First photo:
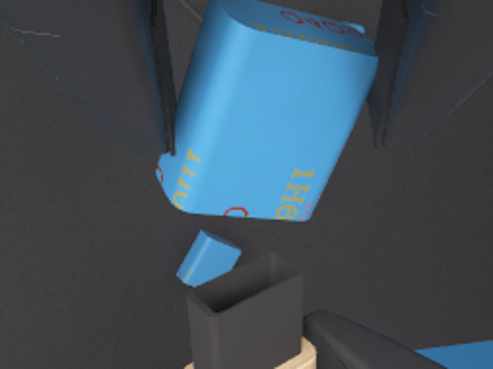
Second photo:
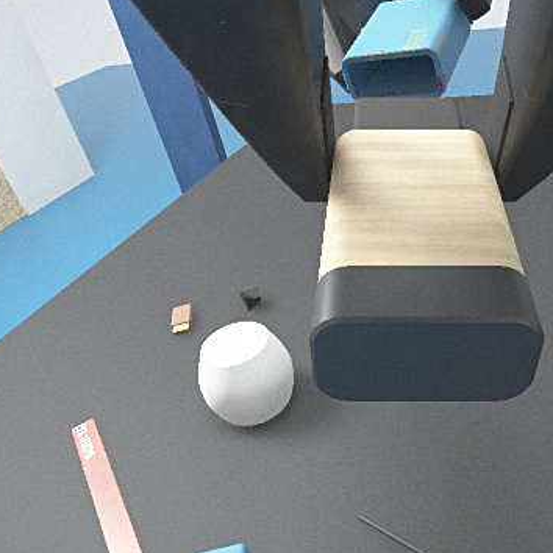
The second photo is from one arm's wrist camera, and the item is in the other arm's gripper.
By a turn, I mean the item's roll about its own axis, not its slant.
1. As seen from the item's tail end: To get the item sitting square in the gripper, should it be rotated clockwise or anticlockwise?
Clockwise
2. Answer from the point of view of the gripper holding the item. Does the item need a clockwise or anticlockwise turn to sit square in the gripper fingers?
Clockwise
